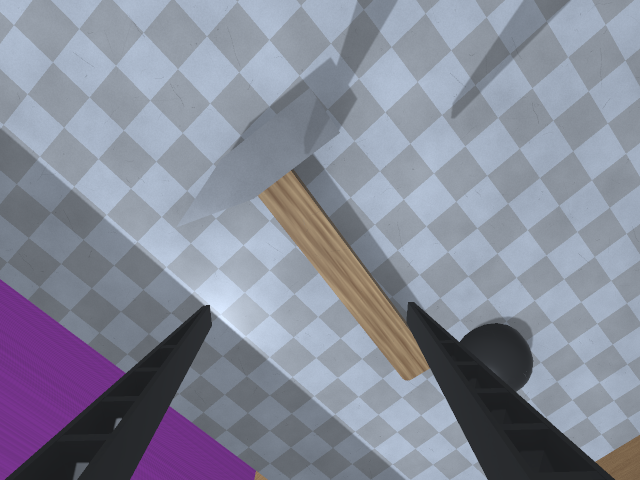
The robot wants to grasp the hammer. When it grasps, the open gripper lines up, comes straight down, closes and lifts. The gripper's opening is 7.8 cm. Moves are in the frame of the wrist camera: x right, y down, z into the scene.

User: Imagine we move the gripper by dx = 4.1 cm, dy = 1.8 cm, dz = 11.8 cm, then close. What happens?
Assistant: It swings in the fingers, since they grip too far from its center of mass.
